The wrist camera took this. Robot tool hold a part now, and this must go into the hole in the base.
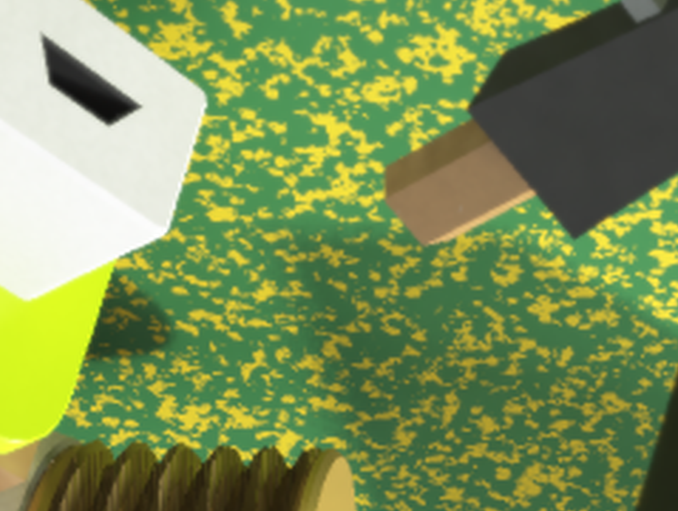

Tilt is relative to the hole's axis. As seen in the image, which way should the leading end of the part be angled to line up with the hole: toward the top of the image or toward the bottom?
top
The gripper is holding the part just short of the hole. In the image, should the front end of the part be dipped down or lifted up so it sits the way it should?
up
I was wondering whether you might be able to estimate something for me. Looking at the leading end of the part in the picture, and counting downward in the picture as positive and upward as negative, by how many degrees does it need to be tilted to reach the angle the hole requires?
-3.1°
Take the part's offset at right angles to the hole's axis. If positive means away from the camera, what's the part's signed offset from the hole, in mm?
+14.9 mm
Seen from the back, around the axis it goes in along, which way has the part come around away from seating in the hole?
Clockwise
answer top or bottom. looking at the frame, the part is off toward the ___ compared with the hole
bottom
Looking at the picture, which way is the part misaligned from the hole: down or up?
Down
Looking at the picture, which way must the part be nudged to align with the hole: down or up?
Up
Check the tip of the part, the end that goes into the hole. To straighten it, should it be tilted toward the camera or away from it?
Toward the camera
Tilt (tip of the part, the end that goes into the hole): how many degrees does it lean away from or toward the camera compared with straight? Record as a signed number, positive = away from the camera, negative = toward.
2.4°
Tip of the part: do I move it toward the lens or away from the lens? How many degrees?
Toward the lens, 2.4°
